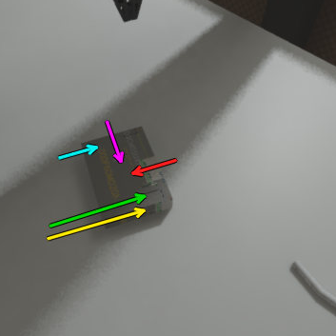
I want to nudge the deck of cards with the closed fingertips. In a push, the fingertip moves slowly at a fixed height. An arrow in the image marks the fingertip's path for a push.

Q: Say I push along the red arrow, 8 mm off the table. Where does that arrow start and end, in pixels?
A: From (175, 160) to (133, 173)

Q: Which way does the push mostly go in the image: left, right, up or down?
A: left

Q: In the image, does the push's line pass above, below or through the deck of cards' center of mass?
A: Through it

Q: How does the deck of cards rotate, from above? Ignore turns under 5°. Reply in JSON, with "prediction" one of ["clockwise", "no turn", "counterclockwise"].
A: {"prediction": "no turn"}
